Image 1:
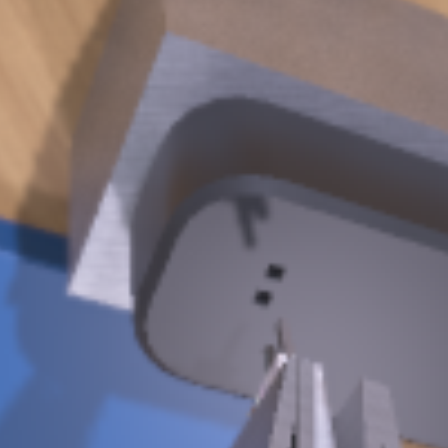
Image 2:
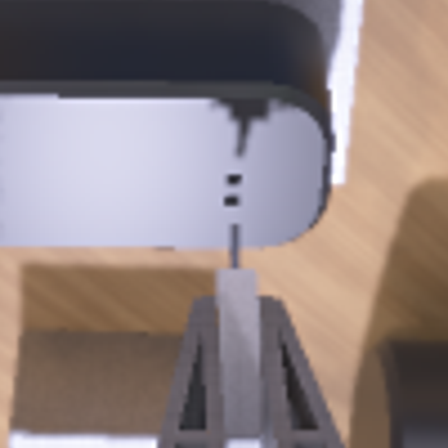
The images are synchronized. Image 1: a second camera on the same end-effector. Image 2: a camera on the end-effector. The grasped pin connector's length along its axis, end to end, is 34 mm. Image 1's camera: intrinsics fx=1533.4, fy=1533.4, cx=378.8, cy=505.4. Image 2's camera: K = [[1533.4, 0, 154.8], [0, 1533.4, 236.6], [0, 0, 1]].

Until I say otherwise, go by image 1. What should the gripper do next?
It's lined up and straight, so slide it straight in.
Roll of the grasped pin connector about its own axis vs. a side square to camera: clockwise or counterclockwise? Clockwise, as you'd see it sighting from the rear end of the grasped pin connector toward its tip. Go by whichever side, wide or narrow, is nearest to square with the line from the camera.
clockwise
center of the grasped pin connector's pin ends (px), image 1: [275, 336]
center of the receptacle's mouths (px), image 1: [268, 285]
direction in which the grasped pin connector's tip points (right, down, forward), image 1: [-0.14, -0.66, 0.74]
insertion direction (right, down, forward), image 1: [-0.14, -0.66, 0.73]
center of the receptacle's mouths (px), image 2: [232, 189]
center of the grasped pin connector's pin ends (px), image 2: [234, 238]
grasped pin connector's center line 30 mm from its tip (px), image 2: [239, 429]
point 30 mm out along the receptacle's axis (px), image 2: [237, 367]
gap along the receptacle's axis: 9 mm
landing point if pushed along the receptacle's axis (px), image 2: [232, 188]
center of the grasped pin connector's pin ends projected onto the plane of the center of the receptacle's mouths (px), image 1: [268, 287]
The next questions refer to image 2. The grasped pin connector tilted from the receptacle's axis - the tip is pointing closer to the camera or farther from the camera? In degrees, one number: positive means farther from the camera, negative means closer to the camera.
0
